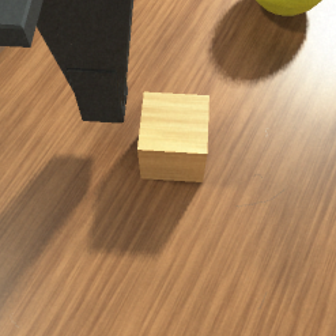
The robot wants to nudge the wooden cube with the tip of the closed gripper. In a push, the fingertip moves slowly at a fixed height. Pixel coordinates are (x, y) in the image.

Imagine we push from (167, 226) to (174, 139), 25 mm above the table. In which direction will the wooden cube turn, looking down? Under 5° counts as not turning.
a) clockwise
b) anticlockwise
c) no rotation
c
